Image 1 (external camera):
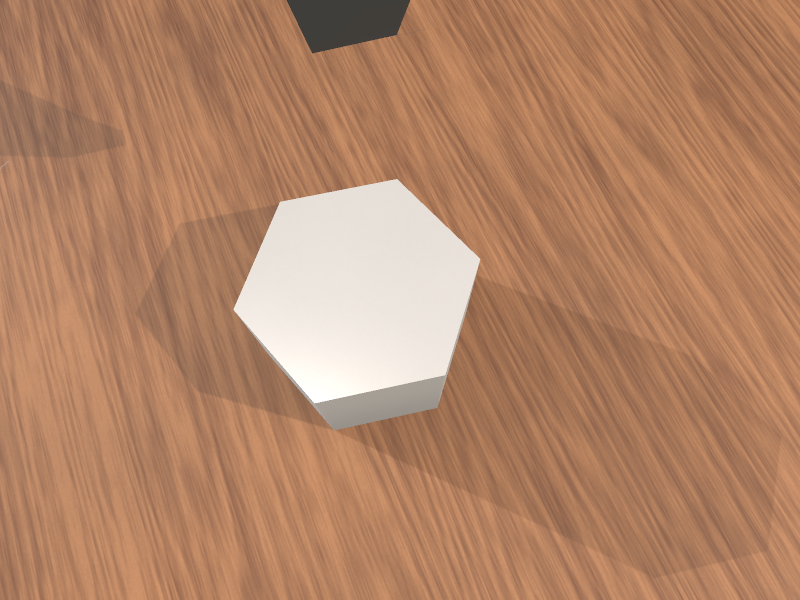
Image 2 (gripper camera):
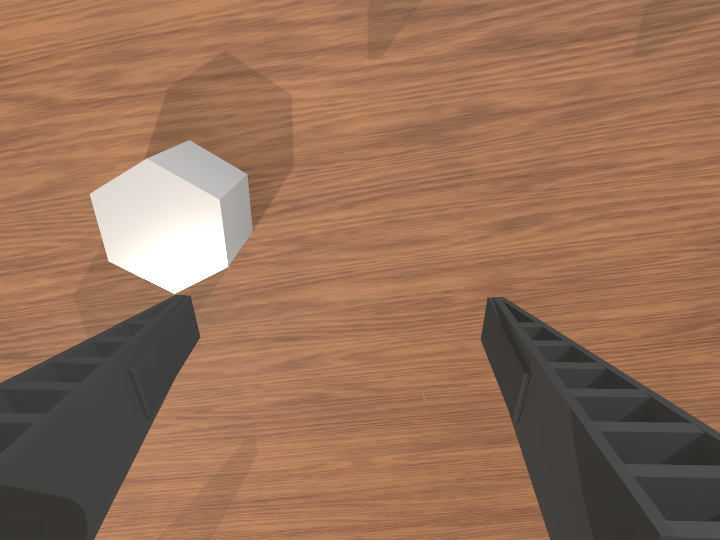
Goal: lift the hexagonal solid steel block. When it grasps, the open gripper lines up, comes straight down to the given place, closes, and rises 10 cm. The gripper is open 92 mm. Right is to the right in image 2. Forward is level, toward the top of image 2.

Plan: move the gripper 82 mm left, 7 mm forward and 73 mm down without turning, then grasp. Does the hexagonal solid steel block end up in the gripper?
Yes.

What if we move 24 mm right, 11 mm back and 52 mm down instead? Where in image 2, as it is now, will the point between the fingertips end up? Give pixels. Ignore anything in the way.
[401, 274]

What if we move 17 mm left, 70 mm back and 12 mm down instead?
[305, 437]
